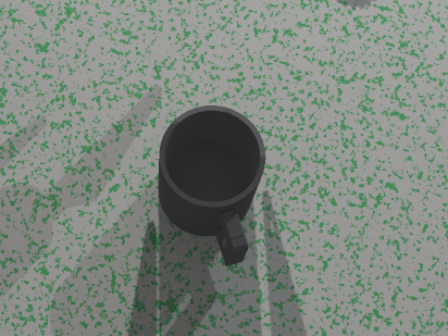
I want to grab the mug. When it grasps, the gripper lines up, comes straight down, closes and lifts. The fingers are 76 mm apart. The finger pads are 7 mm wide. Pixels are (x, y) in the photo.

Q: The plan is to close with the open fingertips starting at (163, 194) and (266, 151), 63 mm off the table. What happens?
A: It's held firmly, and lifts cleanly.
